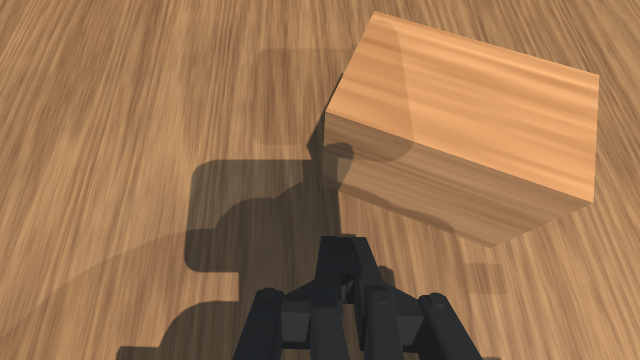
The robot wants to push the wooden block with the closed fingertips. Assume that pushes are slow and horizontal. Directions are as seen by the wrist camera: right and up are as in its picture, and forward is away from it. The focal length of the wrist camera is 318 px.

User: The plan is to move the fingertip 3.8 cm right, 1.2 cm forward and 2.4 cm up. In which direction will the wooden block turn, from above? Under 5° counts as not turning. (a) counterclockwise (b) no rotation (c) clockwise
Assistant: a

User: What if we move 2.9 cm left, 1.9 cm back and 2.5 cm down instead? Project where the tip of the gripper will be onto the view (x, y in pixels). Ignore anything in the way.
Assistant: (258, 340)

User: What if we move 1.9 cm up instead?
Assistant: (342, 202)
